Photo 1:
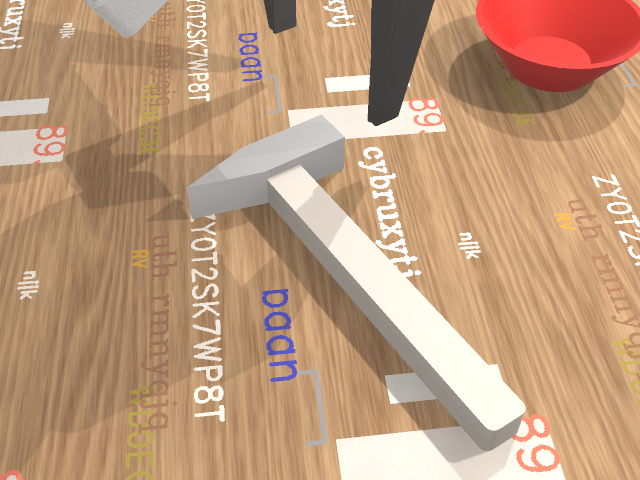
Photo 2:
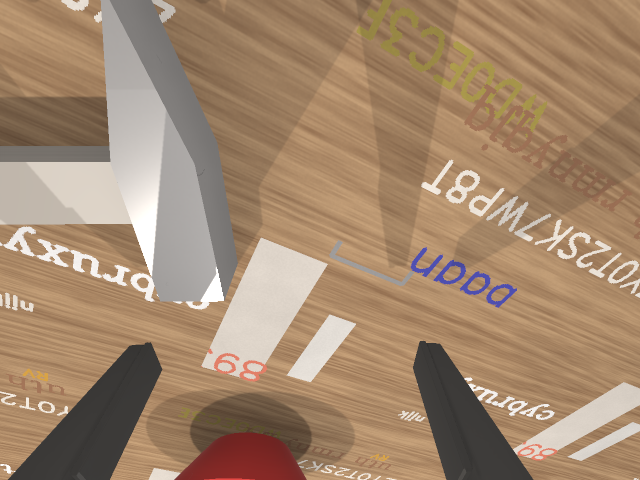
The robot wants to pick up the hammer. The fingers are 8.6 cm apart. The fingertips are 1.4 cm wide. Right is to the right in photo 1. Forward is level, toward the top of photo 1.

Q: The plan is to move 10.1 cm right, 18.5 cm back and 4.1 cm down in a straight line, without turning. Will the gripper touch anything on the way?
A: Yes
